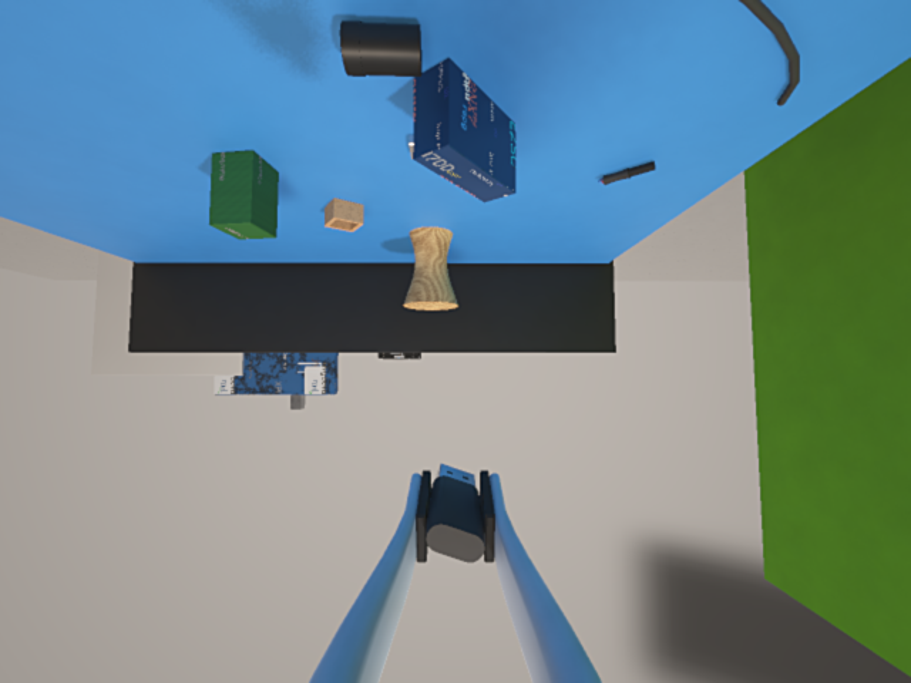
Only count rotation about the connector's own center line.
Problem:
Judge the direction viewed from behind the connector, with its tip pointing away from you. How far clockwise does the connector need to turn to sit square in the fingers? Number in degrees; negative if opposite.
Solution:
-19
